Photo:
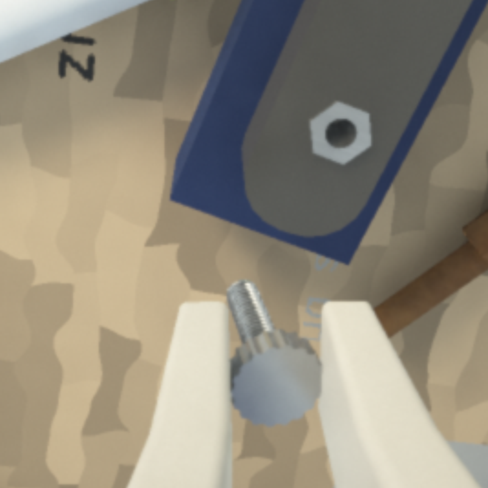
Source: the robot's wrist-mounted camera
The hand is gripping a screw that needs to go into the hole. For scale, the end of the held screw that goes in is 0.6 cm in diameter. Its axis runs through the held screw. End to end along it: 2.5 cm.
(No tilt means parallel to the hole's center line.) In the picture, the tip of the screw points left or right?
left
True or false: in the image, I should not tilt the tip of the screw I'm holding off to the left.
True
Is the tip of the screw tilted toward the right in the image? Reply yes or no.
no
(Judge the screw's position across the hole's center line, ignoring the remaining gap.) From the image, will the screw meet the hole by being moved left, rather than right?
No
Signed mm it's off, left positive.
26.0 mm
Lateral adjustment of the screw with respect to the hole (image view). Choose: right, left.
Right
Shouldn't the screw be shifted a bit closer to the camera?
Yes
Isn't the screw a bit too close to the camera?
No
